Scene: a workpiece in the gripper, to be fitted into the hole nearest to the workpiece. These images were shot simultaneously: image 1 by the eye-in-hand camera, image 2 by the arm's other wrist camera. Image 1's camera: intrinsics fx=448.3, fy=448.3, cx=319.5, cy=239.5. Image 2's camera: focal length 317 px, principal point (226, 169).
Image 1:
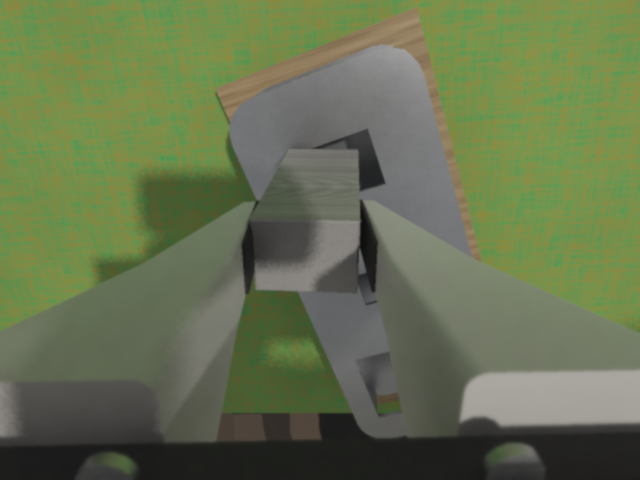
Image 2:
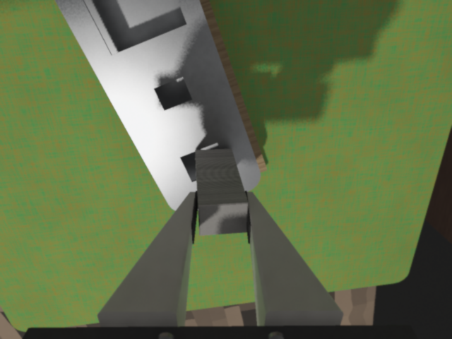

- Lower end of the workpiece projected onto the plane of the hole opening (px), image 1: (323, 173)
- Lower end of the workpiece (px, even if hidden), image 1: (323, 174)

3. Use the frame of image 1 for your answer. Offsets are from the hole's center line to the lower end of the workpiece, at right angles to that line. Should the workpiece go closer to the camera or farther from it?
Closer
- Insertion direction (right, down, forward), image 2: [-0.11, -0.46, 0.88]

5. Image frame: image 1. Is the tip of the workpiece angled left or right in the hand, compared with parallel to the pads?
Right

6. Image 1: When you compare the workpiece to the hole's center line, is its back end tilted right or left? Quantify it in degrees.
0 deg
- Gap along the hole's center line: 1 mm
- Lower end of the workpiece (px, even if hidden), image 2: (213, 161)
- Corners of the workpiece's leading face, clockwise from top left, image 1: (290, 149), (356, 150), (355, 197), (292, 196)
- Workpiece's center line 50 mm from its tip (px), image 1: (311, 227)
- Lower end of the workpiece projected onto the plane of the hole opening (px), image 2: (213, 160)
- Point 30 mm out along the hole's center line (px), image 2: (206, 184)
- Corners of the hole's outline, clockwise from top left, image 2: (179, 157), (217, 142), (228, 168), (191, 182)
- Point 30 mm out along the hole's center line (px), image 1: (338, 196)
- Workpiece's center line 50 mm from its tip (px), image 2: (220, 200)
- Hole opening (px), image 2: (204, 163)
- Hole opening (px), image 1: (340, 169)

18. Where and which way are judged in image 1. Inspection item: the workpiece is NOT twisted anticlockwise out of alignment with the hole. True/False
True

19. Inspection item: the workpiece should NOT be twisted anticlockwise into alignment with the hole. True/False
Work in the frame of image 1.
False

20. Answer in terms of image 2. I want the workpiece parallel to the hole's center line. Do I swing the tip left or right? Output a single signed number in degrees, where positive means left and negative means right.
0

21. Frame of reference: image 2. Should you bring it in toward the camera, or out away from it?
Out away from it

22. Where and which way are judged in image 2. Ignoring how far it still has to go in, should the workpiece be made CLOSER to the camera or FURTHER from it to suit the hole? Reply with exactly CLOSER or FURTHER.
FURTHER
